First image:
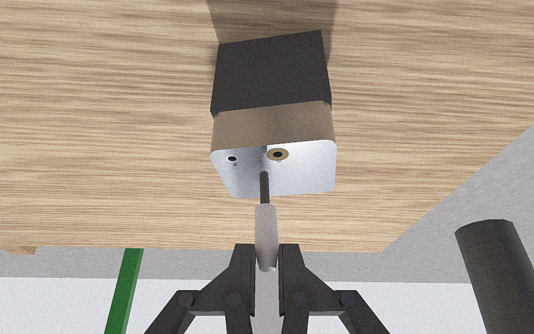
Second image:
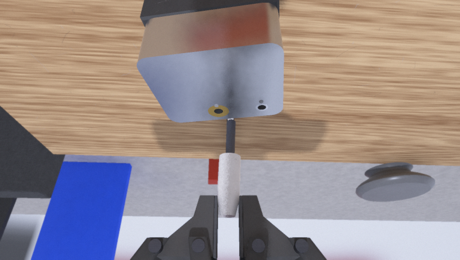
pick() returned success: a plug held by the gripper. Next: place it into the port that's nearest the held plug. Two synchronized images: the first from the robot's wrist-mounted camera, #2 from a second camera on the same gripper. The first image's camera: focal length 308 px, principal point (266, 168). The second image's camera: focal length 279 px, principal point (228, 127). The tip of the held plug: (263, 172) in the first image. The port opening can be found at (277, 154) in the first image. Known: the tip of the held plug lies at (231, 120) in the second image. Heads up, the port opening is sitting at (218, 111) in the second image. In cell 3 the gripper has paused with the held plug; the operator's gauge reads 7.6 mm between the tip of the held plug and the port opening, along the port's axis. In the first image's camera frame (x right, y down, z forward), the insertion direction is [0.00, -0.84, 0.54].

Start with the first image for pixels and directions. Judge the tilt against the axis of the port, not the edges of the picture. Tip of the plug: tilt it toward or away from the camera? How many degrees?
Toward, 3°
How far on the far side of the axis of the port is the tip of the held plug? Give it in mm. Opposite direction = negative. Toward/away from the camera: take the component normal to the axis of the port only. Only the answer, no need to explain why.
3.3
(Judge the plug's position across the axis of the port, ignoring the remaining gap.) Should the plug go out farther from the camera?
No
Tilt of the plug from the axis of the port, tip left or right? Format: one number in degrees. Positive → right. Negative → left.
-2
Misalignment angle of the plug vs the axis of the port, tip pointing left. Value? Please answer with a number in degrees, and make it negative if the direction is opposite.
2
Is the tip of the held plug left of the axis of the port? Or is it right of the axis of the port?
Left
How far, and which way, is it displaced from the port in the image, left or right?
6.3 mm left
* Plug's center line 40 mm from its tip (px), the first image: (267, 261)
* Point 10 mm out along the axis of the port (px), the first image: (278, 173)
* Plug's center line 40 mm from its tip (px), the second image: (227, 208)
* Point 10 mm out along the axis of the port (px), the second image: (218, 128)
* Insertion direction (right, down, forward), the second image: [0.00, -0.86, 0.51]
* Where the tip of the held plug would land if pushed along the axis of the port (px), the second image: (231, 107)
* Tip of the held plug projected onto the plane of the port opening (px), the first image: (263, 158)
